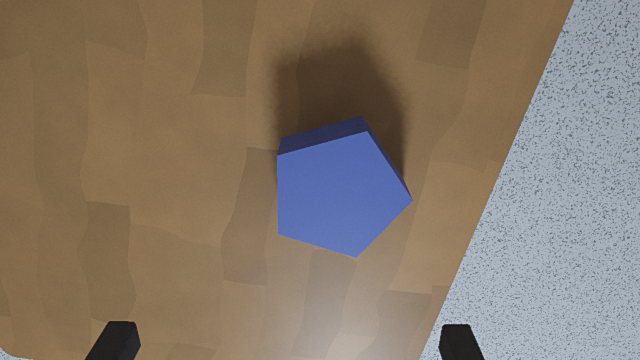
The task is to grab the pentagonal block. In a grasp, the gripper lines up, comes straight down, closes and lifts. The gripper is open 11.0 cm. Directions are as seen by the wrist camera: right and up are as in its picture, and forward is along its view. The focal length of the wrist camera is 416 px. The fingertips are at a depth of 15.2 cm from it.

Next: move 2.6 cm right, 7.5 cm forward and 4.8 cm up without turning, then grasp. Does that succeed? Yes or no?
Yes

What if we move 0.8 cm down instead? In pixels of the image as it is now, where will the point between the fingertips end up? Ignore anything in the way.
(289, 356)

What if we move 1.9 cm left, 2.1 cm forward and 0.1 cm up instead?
(248, 312)

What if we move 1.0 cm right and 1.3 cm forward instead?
(317, 322)

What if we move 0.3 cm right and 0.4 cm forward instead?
(299, 330)

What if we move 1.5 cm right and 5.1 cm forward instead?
(328, 296)

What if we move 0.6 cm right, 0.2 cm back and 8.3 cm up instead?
(305, 106)
